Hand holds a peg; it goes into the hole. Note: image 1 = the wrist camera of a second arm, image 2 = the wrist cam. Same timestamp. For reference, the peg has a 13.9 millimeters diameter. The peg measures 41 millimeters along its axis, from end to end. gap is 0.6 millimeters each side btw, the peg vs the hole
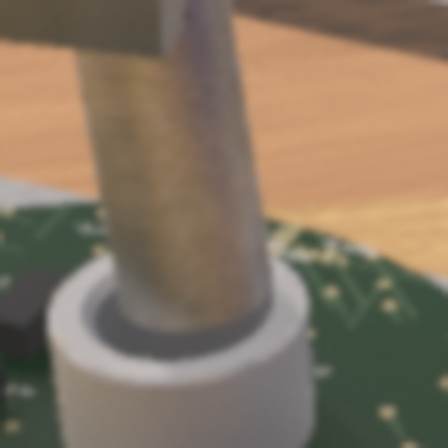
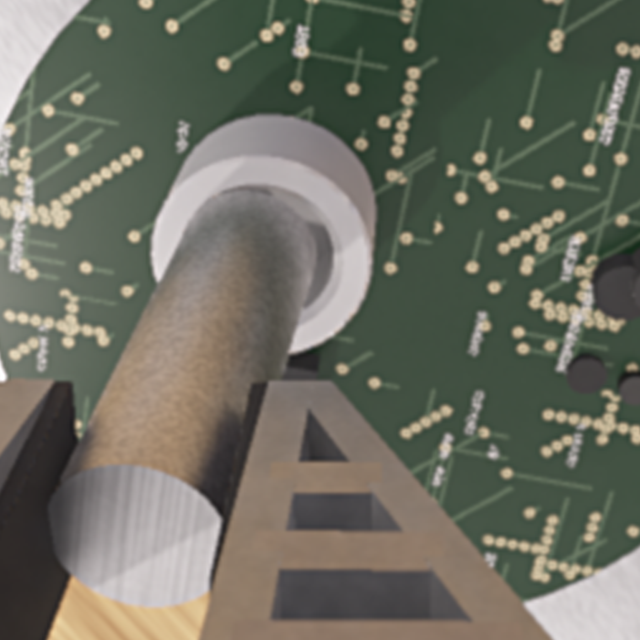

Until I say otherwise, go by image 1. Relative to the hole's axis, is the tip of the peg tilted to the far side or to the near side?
near side

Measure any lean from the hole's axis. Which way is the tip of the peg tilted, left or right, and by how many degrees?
Right, 4 degrees

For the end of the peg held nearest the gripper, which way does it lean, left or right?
left

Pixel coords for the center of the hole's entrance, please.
(176, 305)

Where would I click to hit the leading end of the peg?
(196, 292)

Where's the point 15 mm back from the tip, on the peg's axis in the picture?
(170, 140)

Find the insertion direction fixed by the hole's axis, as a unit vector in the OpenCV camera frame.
[0.13, 0.81, 0.57]

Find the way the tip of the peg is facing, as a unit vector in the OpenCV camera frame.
[0.20, 0.86, 0.47]

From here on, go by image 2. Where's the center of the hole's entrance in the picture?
(261, 260)

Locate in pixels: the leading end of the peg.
(250, 250)

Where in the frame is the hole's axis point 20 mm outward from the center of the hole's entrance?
(234, 358)

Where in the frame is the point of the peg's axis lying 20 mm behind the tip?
(203, 367)

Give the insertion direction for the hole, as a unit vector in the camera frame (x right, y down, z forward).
[0.03, -0.36, 0.93]

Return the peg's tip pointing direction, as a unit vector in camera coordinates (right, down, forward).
[0.11, -0.45, 0.88]

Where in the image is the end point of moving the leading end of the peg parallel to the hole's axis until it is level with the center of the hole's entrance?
(251, 245)

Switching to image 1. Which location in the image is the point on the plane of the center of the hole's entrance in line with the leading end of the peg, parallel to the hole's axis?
(197, 301)
